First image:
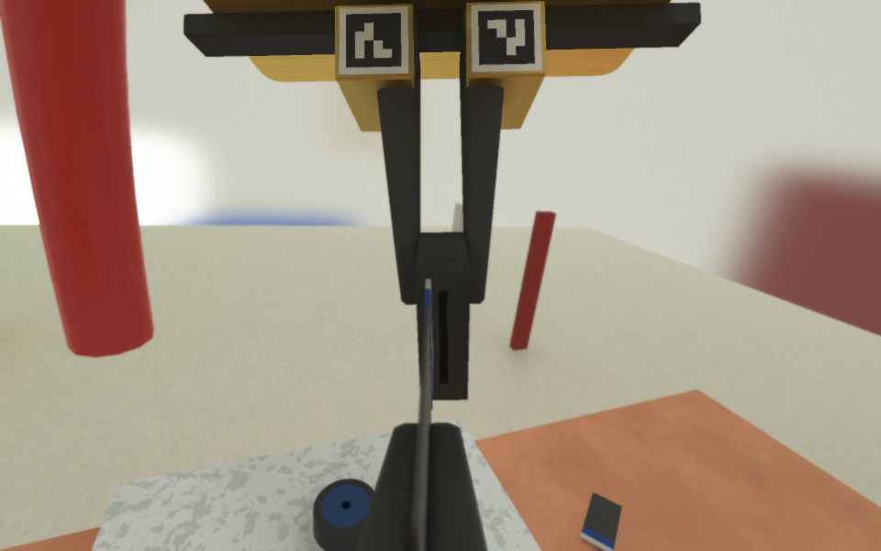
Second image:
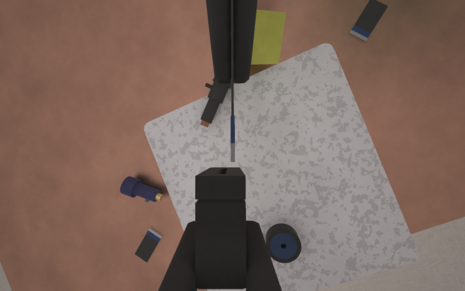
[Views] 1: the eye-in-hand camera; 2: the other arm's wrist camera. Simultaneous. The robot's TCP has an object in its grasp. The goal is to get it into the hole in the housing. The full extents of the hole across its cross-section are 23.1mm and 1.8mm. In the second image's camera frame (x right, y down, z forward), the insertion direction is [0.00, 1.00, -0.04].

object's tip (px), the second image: (232, 160)
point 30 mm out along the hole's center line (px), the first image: (445, 462)
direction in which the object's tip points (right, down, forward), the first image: [0.01, -0.43, 0.90]
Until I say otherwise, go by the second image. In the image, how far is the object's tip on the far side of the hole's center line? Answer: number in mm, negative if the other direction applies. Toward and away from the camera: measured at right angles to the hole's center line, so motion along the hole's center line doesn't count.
-5
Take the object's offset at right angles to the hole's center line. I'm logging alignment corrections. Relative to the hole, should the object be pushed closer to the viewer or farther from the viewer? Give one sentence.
It should be pushed farther from the viewer.
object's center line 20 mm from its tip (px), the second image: (232, 86)
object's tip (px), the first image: (429, 329)
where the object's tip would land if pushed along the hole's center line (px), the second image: (232, 171)
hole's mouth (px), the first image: (443, 341)
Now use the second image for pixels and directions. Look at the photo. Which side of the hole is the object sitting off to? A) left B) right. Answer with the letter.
B
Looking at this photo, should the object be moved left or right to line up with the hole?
It should be moved left.
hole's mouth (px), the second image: (223, 170)
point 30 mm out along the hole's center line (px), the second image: (222, 68)
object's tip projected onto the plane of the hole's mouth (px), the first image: (430, 322)
